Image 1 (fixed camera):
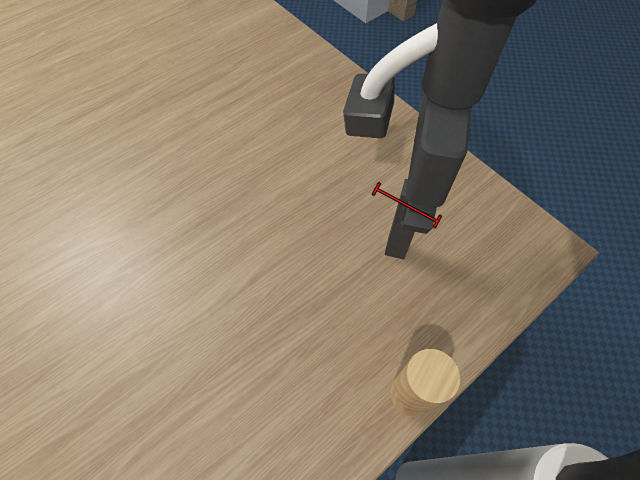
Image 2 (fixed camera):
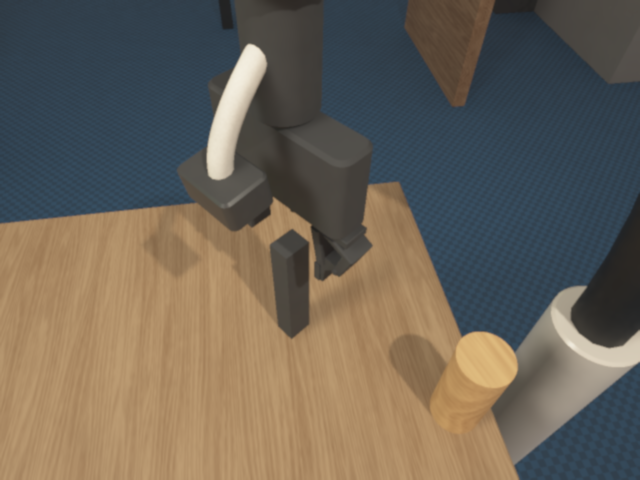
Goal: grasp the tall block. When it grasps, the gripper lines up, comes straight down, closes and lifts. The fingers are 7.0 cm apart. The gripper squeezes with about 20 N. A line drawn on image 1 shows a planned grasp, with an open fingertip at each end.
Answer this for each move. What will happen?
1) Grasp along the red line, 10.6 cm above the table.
It's held firmly, and lifts cleanly.
